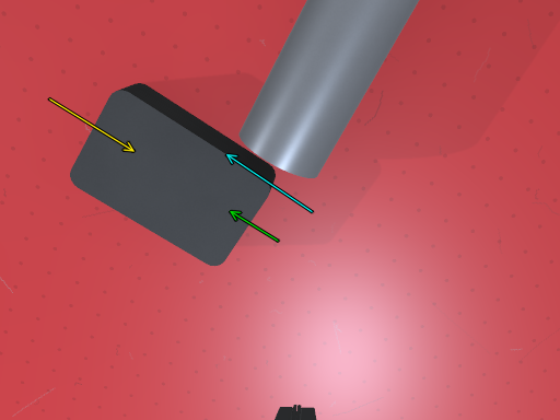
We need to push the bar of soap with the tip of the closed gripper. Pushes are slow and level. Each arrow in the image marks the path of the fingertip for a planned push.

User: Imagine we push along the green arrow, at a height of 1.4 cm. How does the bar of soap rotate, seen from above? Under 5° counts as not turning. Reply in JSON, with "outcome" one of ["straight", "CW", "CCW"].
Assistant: {"outcome": "straight"}
